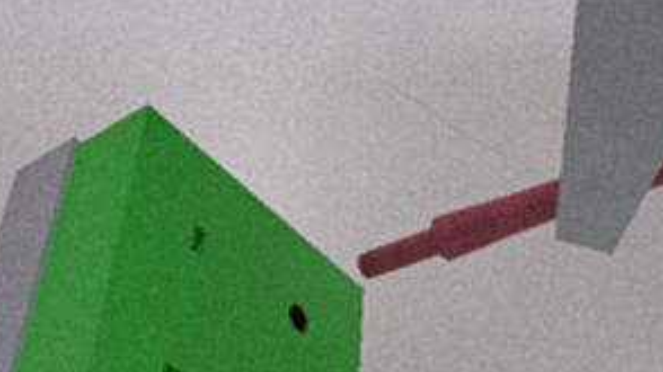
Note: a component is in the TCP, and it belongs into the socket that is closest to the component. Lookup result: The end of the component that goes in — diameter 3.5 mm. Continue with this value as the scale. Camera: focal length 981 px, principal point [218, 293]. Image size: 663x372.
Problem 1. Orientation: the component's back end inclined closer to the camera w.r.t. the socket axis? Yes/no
Yes

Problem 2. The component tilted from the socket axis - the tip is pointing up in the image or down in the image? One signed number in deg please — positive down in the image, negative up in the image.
-1

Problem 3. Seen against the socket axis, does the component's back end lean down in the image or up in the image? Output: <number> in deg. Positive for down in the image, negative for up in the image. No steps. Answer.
1

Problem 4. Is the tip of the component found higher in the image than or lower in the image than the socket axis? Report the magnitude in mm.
3.3 mm higher

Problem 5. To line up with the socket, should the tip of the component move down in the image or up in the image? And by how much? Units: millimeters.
3.3 mm down
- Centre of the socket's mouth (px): [298, 318]
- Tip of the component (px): [364, 266]
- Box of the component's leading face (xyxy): [356, 253, 373, 279]
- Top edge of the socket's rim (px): [293, 304]
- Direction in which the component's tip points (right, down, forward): [-0.72, 0.27, 0.64]
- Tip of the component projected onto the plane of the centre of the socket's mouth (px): [291, 293]
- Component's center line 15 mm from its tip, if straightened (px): [472, 225]
